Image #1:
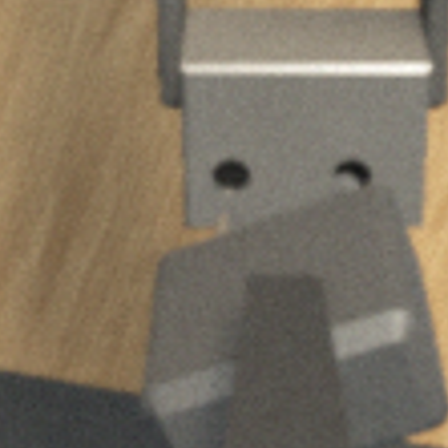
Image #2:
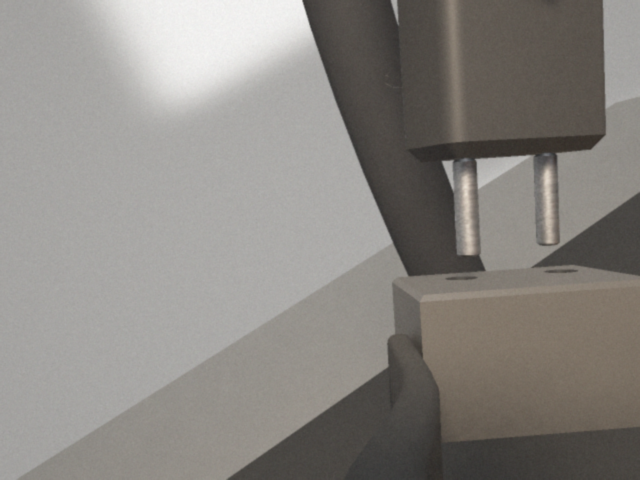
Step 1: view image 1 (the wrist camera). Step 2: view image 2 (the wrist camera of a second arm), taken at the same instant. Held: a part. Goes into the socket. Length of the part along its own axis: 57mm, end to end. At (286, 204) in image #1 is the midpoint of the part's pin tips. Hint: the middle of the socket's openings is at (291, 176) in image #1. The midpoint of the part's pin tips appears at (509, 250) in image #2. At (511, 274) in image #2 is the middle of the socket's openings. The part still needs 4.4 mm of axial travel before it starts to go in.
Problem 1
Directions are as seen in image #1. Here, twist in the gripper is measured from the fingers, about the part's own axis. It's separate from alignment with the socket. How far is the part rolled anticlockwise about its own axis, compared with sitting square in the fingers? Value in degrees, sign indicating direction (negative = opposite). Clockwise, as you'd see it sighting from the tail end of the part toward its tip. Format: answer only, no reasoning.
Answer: +20
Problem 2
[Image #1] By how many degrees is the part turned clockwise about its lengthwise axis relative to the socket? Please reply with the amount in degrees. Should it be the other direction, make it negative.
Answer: -20
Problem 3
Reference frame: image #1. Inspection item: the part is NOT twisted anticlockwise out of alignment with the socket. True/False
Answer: False
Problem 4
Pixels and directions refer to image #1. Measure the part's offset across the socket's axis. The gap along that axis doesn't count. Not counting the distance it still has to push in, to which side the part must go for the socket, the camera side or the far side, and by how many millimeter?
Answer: To the camera side, 2 mm.
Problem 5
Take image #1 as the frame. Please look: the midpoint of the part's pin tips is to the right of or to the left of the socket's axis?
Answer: left
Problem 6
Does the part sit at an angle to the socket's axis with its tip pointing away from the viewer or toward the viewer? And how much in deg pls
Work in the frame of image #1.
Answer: 4 degrees away
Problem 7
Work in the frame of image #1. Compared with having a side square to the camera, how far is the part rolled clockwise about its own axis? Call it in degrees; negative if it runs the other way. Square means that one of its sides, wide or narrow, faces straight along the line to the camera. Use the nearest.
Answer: -17
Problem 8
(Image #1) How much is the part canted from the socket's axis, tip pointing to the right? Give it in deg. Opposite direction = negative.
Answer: -1
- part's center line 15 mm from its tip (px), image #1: (288, 251)
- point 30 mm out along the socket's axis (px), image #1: (294, 283)
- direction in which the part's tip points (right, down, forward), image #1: [-0.01, -0.31, 0.95]
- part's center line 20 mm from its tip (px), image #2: (505, 145)
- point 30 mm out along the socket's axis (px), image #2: (502, 114)
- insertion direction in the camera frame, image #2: [0.07, 1.00, 0.04]
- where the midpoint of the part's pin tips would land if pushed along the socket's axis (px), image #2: (511, 273)
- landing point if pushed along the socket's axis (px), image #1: (286, 189)
